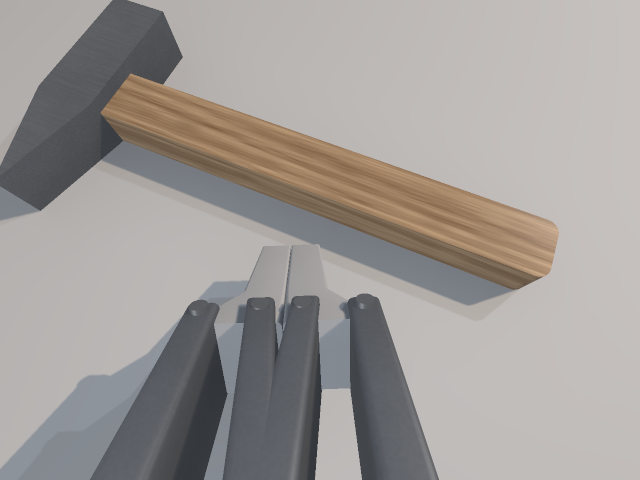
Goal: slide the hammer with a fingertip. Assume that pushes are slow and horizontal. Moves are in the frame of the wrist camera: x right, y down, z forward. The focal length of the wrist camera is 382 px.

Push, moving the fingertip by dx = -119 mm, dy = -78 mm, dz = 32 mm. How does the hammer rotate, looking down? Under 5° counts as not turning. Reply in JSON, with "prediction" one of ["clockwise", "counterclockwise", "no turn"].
{"prediction": "clockwise"}
